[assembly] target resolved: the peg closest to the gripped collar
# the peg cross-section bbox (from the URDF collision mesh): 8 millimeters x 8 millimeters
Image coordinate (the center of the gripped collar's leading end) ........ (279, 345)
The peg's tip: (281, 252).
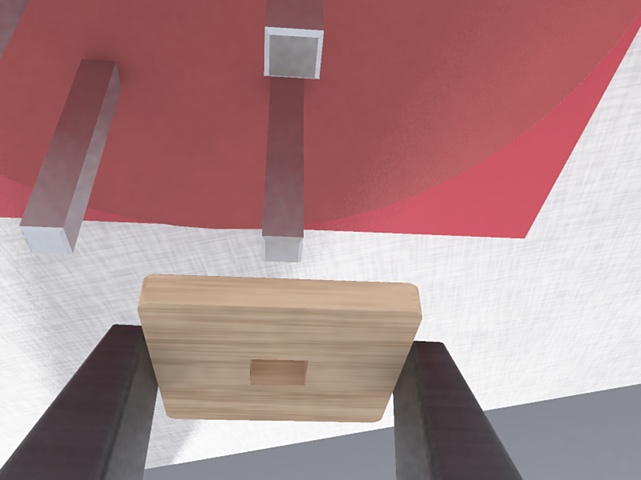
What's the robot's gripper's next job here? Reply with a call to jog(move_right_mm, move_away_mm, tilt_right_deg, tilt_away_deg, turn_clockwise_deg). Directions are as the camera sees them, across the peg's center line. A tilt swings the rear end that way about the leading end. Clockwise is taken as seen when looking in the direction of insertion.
jog(0.0, 0.2, 0, 0, 0)
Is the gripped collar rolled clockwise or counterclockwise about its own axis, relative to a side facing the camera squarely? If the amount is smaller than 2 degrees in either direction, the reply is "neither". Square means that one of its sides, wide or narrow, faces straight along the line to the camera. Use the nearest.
neither
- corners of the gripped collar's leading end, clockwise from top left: (141, 272), (421, 282), (378, 397), (171, 393)
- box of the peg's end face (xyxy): [264, 241, 299, 262]
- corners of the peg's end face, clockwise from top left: (265, 241), (299, 242), (297, 262), (264, 261)
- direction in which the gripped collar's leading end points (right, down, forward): [-0.02, -0.78, 0.62]
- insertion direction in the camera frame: [-0.02, -0.78, 0.62]
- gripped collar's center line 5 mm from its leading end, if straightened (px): (278, 371)
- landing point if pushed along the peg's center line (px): (282, 251)
